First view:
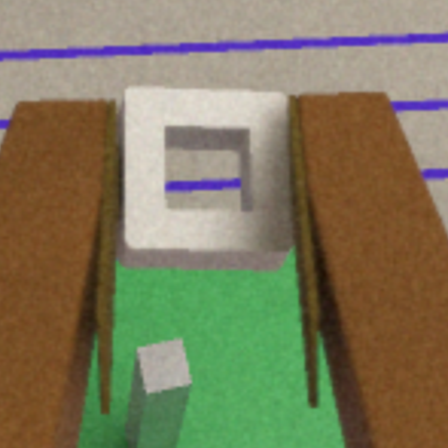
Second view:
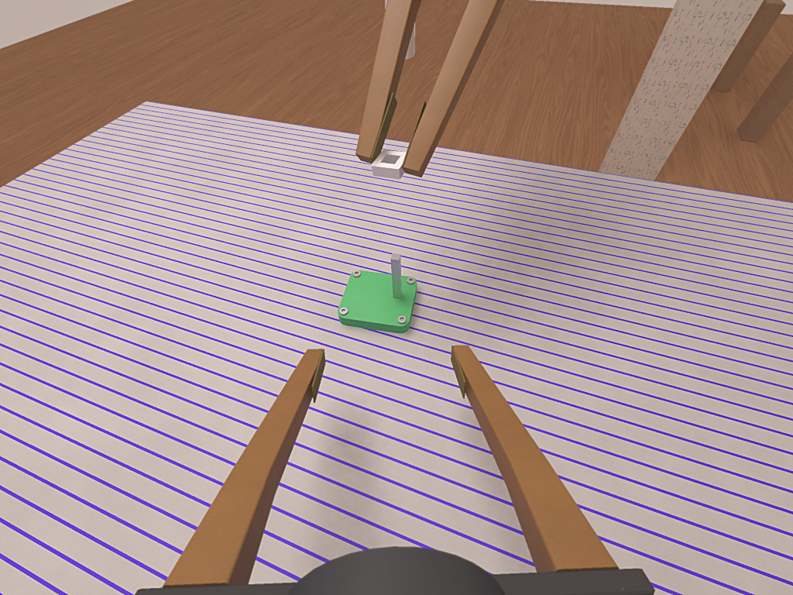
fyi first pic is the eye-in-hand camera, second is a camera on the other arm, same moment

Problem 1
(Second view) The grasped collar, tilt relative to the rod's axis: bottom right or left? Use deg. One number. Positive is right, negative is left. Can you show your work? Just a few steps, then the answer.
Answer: Bottom at [392, 169]
10 mm back along its center line: [389, 153]
If it were straight, that would be at [391, 153]
The difference has a component of 1.6 px left
At about 1.85 px/mm, that's 1.6 / 1.85 = 0.9 mm
Its top leans asin(0.9 / 10) = 5° that way, so its bottom points right
=> 5

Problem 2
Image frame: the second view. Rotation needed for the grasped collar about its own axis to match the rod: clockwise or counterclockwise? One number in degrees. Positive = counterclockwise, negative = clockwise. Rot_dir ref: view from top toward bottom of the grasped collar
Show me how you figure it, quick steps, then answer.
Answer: Across its bottom, its midline runs from [378, 168] to [405, 171]
Matched to the rod, that would run from [377, 169] to [406, 169]
So it's rolled about 12° clockwise
=> 12

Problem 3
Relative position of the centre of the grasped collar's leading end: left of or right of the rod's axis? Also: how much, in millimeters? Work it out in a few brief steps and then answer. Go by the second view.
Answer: Bottom at [392, 169], rod at [395, 256]
Gap along the axis ≈ 68.9 mm
Pushed straight on, it lands at [395, 256]
Its miss has a component of 0.3 px right
Scale that way ≈ 1.4 px/mm
Offset = 0.3 / 1.4 = 0.2 mm
=> Right, 0.2 mm
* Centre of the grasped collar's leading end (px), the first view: [198, 190]
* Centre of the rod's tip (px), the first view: [164, 365]
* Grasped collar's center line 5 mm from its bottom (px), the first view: [205, 173]
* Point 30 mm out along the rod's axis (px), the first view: [177, 298]
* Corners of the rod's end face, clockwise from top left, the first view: [136, 347], [181, 338], [191, 383], [146, 393]
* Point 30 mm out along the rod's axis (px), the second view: [394, 223]
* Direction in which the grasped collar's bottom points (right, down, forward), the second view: [0.12, 0.63, 0.77]
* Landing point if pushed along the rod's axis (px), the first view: [163, 368]

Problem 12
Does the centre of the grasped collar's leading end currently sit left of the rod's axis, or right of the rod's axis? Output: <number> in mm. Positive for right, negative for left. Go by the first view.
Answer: 0.0
